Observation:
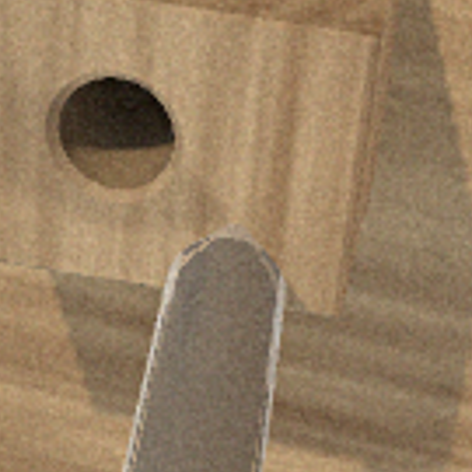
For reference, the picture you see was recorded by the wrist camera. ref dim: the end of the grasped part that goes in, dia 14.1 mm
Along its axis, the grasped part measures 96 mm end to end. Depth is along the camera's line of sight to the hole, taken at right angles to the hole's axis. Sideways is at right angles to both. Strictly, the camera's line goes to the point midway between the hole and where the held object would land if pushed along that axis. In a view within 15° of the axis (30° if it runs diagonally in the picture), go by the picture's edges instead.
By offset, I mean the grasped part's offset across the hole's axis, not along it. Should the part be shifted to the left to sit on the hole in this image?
Yes
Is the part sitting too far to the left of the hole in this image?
No
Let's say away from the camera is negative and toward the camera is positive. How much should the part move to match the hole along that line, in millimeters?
+3.0 mm
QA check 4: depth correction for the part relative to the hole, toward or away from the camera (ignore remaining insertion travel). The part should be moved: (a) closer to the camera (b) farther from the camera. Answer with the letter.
a
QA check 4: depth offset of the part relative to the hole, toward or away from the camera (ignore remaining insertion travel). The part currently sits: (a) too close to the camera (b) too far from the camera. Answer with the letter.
b
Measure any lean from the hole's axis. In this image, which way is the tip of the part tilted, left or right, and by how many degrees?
Left, 5 degrees
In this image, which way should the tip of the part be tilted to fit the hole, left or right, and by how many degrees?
Right, 5 degrees
